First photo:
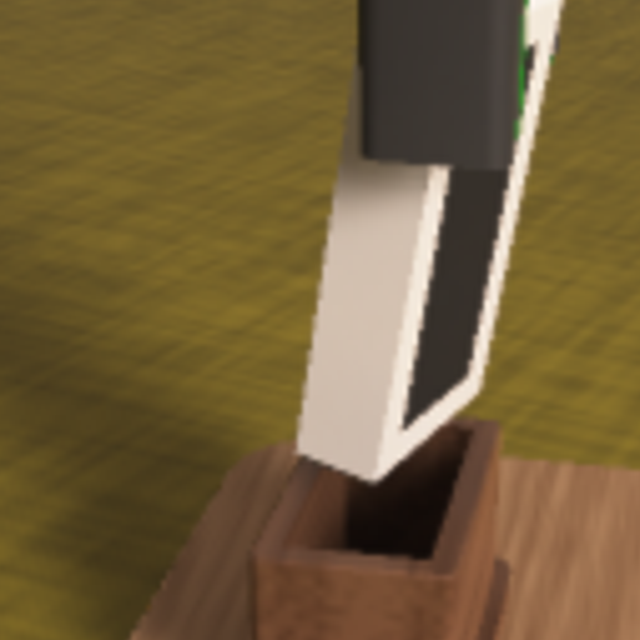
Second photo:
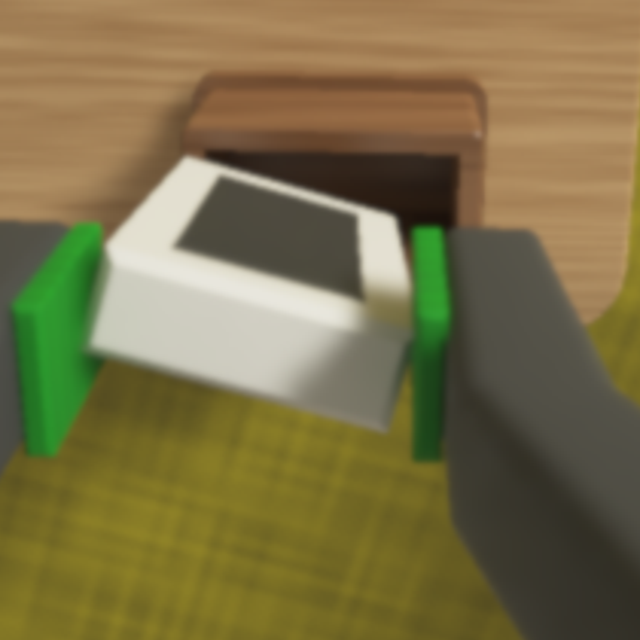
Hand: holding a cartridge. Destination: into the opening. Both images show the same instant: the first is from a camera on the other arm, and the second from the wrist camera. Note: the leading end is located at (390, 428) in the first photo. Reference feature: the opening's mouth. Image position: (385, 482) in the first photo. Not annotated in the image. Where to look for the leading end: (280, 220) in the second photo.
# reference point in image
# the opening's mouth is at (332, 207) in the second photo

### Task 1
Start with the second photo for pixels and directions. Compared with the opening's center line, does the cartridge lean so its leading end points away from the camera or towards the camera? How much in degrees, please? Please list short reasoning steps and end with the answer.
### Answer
If it were straight, the cartridge would be seen about 22° from end-on
It's seen about 13° from end-on
Its back end leans 22 - 13 = 9° towards the camera, so its leading end points away from the camera
Final answer: 9° away
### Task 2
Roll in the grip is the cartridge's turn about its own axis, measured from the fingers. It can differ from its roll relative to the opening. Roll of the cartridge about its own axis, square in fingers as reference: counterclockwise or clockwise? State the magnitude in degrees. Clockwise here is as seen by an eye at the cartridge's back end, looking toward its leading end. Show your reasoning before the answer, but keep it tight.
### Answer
Across its leading end, its midline runs from (186, 193) to (374, 247)
Square in the fingers, that would run from (182, 220) to (378, 221)
So it's rolled about 16° clockwise
Final answer: 16° clockwise
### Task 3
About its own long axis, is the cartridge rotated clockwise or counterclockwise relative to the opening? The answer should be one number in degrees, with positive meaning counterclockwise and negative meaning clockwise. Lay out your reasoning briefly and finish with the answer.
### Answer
Across its leading end, its midline runs from (186, 193) to (374, 247)
Matched to the opening, that would run from (182, 220) to (378, 220)
So it's rolled about 16° clockwise
Final answer: -16
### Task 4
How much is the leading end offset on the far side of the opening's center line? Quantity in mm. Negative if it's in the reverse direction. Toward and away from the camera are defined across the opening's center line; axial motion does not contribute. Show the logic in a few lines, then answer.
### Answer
The second photo: leading end at (280, 220), opening at (332, 207)
The first photo: leading end at (390, 428), opening at (385, 482)
Let g be the gap along the axis, d the offset away from the second photo's camera, and s the offset to the right in the second photo
s ≈ -6.1 mm
In the second photo it looks 2.8 mm out along the axis: 0.35 g + 0.93 d + 0.06 s = 2.8
In the first photo it looks 6.1 mm out along the axis: 0.89 g + 0.17 d - 0.41 s = 6.1
Solving: g = 3.7 mm, d = 2.0 mm
Final answer: +2.0
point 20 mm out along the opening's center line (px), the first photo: (387, 312)
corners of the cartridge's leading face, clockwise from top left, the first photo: (308, 460), (410, 379), (465, 400), (368, 483)
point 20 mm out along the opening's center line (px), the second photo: (322, 268)
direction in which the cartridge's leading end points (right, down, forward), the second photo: [-0.05, -0.15, 0.99]
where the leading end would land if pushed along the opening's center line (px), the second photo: (283, 210)
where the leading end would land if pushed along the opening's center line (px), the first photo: (390, 457)
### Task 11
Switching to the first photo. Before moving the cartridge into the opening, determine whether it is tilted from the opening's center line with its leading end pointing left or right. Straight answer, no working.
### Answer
left
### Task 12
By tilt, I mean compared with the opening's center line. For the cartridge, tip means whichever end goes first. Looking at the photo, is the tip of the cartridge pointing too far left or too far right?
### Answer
It's pointing too far left.
